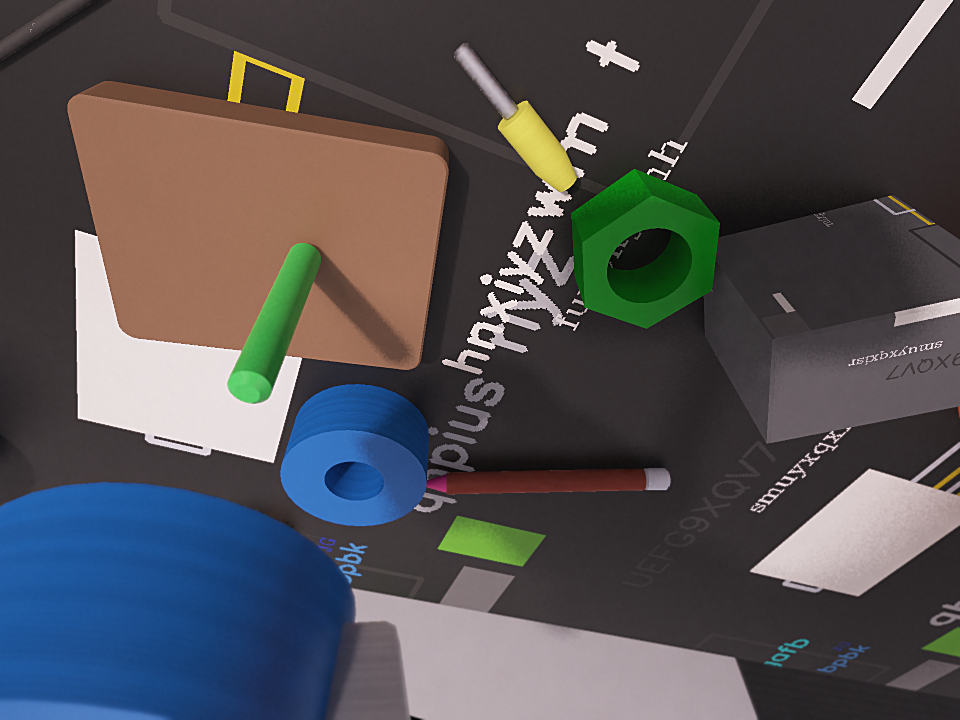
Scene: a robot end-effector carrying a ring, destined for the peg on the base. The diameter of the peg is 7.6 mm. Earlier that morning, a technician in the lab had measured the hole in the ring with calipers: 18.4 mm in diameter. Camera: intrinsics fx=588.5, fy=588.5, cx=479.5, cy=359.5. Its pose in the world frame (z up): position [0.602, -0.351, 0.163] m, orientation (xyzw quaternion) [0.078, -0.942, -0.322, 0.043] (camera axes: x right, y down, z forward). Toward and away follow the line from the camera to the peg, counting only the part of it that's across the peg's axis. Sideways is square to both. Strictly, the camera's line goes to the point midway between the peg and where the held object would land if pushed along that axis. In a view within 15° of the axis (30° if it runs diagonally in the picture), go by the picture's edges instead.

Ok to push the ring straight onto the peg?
Yes. It's lined up and straight, so guide it straight on.
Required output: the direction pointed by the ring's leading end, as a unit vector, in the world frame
[0.00, 0.00, -1.00]
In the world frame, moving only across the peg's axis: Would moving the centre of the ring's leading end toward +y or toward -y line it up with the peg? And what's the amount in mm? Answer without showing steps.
1 mm -y
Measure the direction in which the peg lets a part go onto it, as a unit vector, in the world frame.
[0.00, 0.00, -1.00]
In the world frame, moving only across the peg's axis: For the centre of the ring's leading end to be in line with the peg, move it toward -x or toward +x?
+x
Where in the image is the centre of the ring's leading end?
x=174, y=598
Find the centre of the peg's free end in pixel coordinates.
x=246, y=393
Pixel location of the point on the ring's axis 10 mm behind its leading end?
x=140, y=683
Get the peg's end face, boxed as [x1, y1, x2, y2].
[234, 384, 259, 403]
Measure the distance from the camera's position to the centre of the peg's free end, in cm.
11.0 cm
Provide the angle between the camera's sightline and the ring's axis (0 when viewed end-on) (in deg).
63
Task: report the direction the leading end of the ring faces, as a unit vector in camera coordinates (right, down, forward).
[-0.03, -0.62, 0.79]
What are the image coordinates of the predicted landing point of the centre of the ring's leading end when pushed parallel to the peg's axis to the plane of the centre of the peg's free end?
x=256, y=397
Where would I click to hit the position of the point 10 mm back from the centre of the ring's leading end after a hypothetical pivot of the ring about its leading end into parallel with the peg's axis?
x=141, y=682
